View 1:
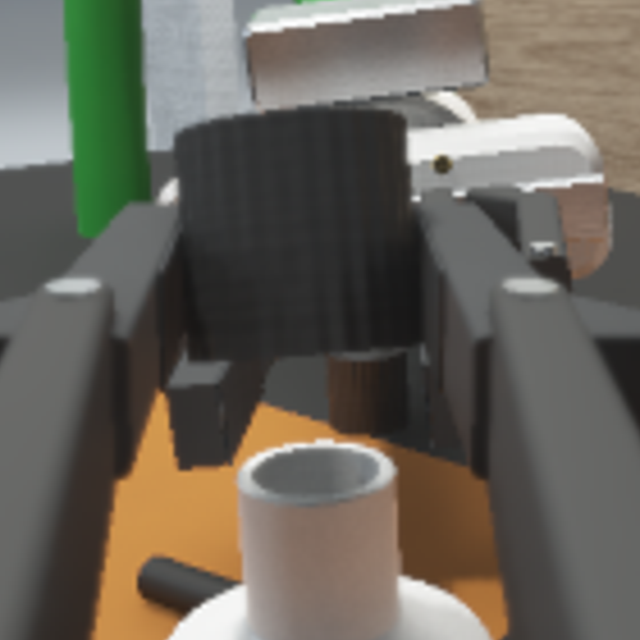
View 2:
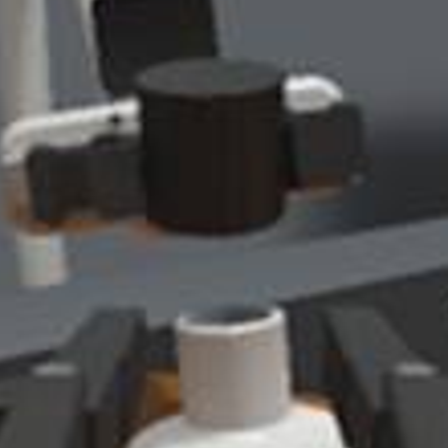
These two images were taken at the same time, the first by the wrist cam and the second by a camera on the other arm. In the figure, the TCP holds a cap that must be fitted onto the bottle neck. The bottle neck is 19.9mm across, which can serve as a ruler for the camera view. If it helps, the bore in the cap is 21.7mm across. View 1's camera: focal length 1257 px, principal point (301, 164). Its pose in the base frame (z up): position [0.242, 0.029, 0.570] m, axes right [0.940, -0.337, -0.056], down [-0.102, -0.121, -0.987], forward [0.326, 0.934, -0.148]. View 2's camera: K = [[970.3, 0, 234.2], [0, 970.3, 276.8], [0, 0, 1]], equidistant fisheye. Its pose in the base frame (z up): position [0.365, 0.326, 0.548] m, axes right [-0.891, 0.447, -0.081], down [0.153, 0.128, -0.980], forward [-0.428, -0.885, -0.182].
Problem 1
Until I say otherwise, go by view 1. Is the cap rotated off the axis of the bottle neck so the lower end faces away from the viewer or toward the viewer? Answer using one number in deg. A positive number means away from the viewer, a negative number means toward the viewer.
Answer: -16

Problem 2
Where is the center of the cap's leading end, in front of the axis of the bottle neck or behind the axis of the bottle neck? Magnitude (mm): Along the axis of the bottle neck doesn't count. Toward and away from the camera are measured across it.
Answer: In front, 11 mm

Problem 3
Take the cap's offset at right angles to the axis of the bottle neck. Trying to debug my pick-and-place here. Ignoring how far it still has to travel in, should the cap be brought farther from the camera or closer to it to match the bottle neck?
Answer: Farther

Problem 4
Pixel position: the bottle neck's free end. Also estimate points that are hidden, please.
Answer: (315, 470)

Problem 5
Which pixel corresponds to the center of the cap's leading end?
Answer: (307, 353)

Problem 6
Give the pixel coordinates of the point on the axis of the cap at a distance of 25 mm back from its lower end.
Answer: (290, 138)

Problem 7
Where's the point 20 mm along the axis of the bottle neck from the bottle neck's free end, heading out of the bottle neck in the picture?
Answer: (306, 315)

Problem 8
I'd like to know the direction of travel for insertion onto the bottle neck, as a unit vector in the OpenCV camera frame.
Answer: [0.06, 0.99, 0.15]

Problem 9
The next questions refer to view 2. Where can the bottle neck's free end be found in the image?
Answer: (229, 316)

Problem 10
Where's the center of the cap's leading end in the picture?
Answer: (214, 209)

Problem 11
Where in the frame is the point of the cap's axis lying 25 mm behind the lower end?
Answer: (211, 81)

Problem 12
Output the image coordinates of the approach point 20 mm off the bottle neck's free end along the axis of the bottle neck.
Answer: (220, 207)

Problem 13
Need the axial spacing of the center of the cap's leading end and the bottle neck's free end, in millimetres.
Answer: 18 mm

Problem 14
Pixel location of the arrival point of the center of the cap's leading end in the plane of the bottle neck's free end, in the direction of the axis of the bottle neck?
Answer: (223, 305)

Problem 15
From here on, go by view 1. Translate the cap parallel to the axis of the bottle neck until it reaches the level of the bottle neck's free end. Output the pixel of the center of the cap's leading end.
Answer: (316, 505)

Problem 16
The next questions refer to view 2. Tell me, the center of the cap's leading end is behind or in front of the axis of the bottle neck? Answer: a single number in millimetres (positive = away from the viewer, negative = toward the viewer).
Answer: 11

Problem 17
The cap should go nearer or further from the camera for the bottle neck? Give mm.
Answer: Nearer, 11 mm.
